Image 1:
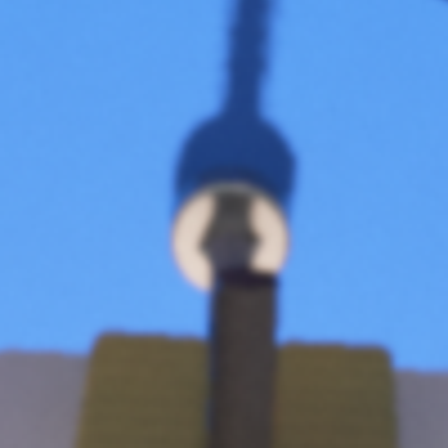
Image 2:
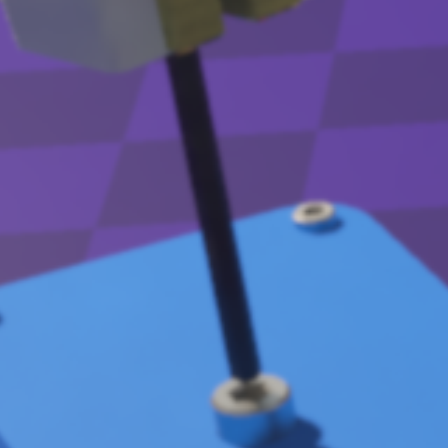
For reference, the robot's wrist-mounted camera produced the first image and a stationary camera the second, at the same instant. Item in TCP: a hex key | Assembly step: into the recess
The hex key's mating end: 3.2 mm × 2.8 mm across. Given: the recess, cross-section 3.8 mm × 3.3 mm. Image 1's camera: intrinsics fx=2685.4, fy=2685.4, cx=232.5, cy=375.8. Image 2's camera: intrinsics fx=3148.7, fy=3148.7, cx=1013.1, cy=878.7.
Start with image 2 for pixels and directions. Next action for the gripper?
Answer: Turn the hex key 20 degrees clockwise, as seen from its rear end. Then slide it straight in.
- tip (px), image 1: (230, 253)
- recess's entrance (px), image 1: (230, 243)
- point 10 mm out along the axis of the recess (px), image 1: (230, 299)
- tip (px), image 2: (246, 376)
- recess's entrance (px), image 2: (250, 391)
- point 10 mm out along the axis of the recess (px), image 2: (231, 300)
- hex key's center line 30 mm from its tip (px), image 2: (188, 87)
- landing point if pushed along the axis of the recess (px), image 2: (250, 391)
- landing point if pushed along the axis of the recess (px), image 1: (230, 244)
